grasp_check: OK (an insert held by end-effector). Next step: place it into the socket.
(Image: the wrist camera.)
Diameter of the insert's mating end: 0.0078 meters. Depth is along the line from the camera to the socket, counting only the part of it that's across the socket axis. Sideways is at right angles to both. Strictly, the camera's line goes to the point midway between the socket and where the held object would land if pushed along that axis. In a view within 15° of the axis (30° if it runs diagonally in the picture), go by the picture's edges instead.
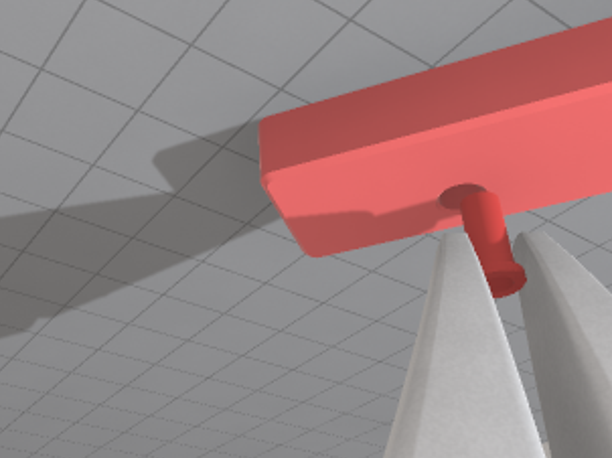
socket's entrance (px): (461, 199)
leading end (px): (479, 203)
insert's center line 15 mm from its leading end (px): (493, 266)
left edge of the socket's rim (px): (439, 204)
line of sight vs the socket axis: 55°
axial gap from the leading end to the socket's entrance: 1 mm
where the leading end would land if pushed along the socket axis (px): (478, 198)
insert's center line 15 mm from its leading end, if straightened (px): (493, 266)
